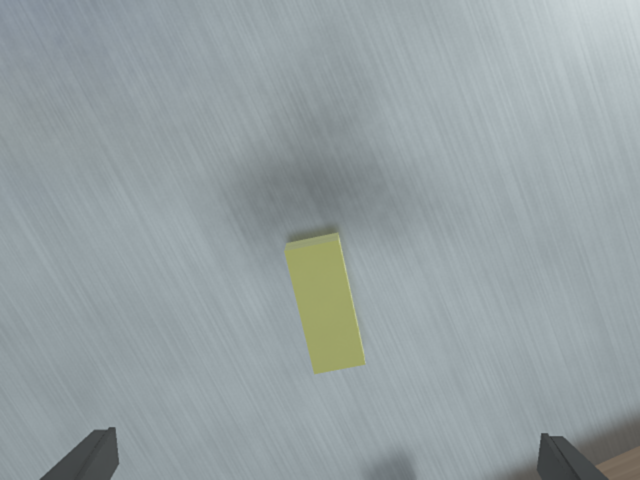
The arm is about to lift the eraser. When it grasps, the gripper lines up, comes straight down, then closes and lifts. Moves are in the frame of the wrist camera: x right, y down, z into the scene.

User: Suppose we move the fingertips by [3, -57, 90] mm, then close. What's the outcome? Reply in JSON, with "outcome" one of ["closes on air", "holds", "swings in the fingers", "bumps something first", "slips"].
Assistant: {"outcome": "slips"}

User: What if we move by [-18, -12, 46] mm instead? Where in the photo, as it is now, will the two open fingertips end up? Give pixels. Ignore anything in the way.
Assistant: [112, 358] and [427, 362]

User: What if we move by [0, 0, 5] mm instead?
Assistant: [125, 437] and [530, 443]
